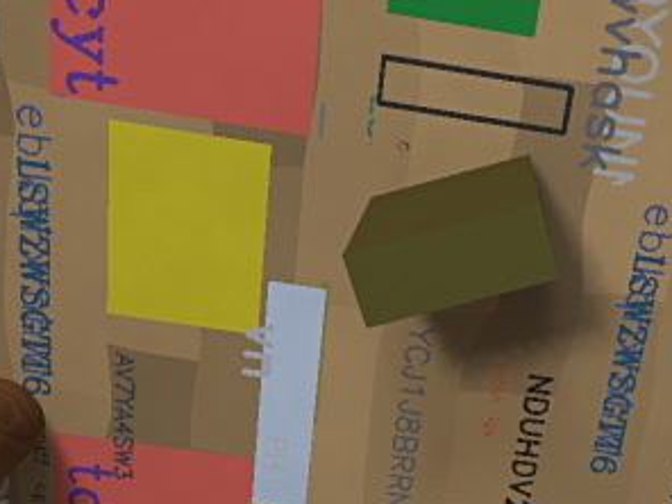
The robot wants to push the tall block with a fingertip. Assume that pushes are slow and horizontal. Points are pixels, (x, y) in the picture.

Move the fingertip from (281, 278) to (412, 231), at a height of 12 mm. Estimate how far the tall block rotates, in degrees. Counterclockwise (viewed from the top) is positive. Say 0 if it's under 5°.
0
